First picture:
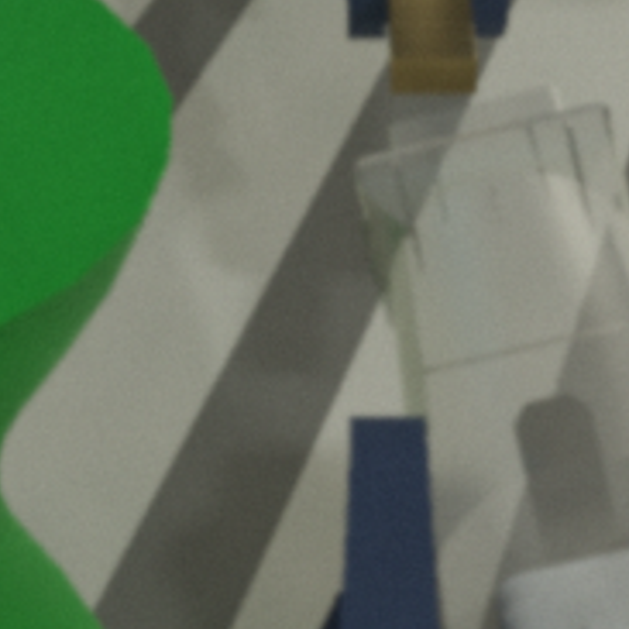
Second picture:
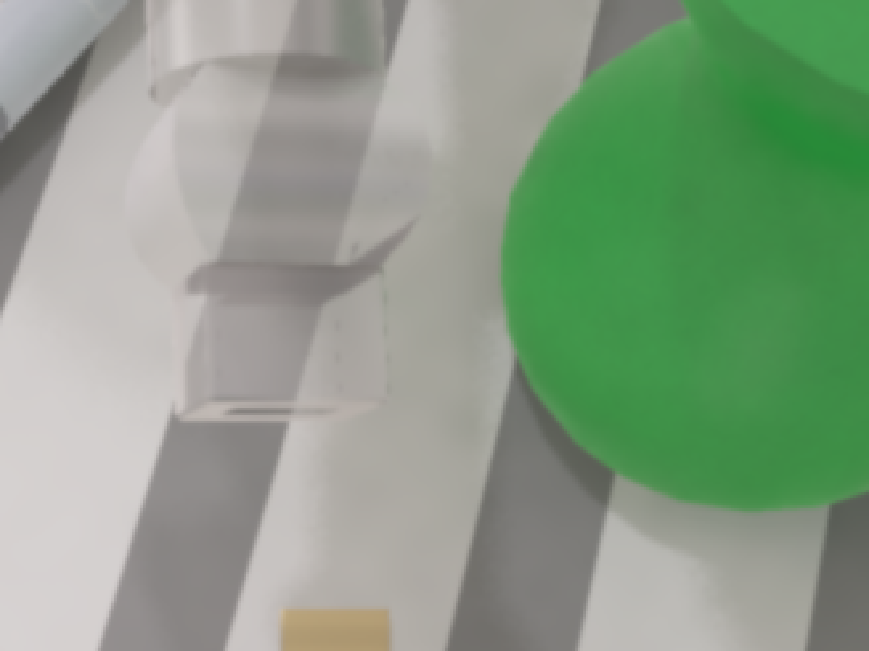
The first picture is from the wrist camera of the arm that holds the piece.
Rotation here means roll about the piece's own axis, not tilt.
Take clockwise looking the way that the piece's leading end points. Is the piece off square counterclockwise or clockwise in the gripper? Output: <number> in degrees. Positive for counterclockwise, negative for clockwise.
+14

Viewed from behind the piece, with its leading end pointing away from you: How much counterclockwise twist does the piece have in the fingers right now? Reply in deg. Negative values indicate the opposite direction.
+14
